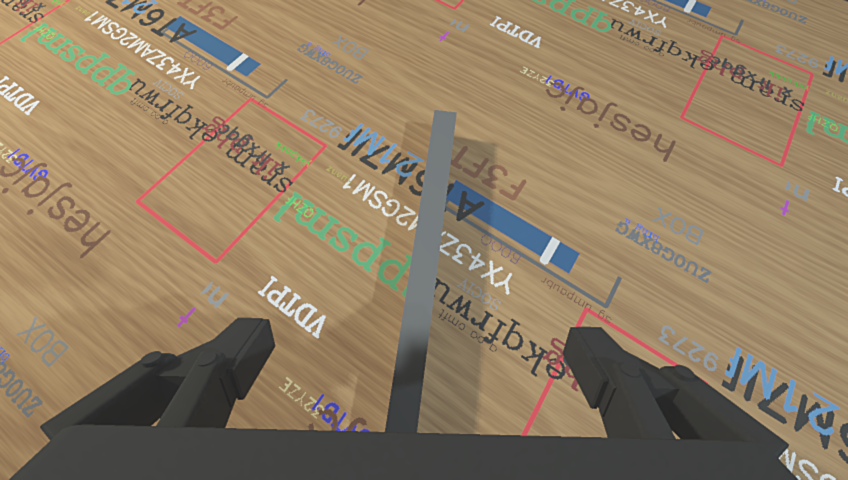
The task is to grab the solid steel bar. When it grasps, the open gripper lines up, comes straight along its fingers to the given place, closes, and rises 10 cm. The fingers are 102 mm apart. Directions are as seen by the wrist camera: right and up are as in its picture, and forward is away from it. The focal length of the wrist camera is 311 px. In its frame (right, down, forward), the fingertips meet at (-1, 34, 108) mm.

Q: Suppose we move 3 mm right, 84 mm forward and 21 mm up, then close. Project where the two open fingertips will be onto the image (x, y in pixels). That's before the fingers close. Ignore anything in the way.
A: (343, 257) and (508, 262)

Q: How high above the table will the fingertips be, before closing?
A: 21 mm

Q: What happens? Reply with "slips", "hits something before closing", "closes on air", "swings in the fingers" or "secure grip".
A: secure grip

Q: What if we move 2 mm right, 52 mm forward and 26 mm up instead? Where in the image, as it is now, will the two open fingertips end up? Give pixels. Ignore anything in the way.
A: (325, 252) and (523, 258)

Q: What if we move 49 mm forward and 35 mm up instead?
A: (320, 234) and (521, 239)
